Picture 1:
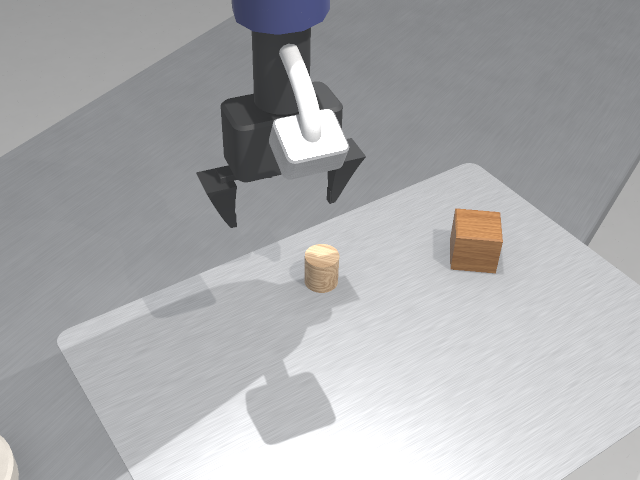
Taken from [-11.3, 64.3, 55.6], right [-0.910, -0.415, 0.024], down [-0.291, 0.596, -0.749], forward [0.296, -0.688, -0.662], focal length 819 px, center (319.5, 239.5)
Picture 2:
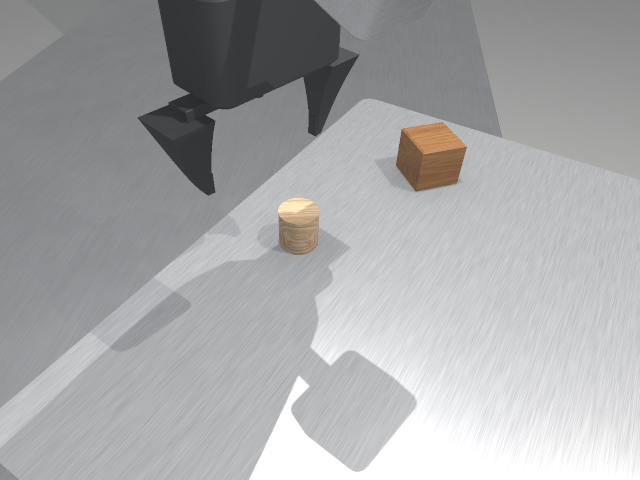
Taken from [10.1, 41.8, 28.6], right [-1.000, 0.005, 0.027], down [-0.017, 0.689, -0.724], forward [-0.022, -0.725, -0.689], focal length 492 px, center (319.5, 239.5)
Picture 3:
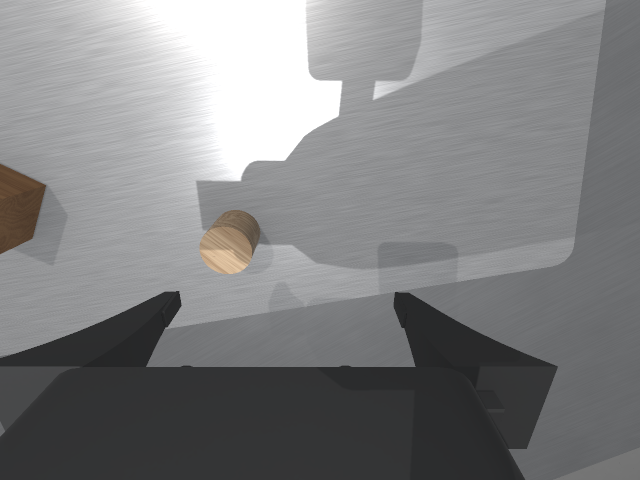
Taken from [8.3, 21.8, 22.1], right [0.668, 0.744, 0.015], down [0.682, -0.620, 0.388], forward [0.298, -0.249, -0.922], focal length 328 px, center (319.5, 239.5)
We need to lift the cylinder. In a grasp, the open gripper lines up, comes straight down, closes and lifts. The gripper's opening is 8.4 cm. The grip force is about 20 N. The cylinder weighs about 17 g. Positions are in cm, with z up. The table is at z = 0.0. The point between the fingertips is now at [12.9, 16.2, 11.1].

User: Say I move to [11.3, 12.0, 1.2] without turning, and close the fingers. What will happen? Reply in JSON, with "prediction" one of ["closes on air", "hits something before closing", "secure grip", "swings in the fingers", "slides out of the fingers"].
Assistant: {"prediction": "secure grip"}
